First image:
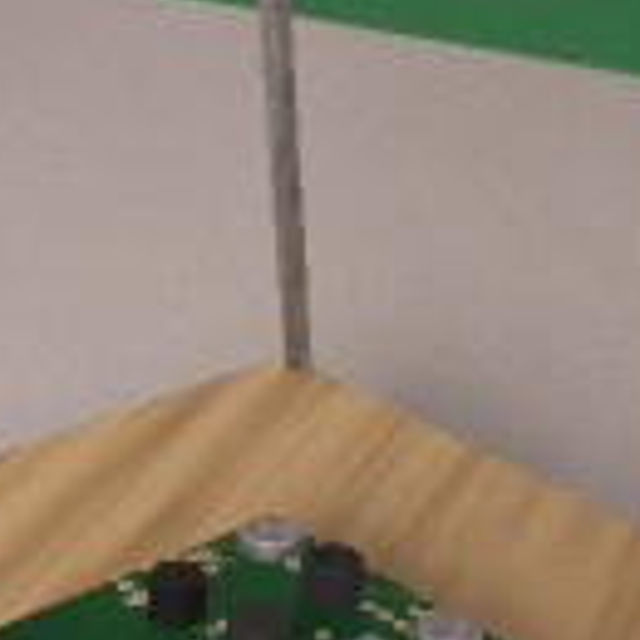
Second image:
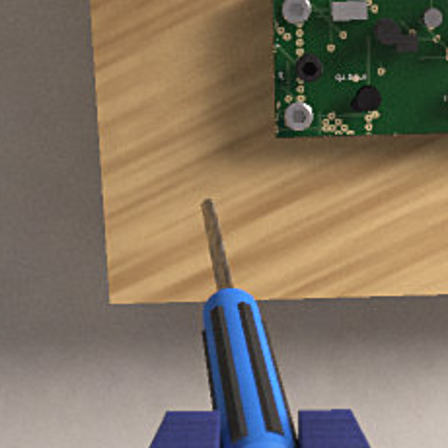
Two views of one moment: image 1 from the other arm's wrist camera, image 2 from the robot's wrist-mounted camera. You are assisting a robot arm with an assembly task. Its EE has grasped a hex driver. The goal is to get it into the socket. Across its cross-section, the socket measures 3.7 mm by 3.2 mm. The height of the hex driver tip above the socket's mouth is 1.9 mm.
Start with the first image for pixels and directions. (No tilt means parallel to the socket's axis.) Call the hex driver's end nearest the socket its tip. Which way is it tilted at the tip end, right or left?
right

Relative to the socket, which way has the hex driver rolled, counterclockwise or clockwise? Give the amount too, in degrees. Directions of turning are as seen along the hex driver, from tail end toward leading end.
Hard to tell from this view: somewhere between 12.0 deg clockwise and 21.0 deg counterclockwise. A closer look or another angle would help.

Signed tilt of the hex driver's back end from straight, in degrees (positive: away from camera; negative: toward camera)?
-1.5°

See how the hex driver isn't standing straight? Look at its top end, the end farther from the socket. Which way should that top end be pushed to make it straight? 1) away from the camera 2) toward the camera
1

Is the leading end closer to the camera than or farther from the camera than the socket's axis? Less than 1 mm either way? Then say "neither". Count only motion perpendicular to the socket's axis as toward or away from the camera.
Farther

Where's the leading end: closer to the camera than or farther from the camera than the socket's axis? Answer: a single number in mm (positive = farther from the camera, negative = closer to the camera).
39.7
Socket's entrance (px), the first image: (333, 555)
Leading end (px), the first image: (298, 367)
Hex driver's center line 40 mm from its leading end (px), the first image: (276, 36)
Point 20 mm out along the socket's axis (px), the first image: (346, 373)
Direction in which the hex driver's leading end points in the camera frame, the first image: [0.04, 0.93, 0.37]
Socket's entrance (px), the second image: (309, 69)
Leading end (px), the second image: (207, 204)
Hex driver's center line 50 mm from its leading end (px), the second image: (223, 279)
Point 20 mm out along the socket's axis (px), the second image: (313, 80)
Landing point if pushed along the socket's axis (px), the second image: (208, 202)
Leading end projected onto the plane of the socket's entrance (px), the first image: (297, 383)

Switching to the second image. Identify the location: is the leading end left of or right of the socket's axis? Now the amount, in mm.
Left, 24.1 mm

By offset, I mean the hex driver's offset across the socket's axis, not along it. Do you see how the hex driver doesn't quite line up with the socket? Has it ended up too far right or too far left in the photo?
It's ended up too far left.
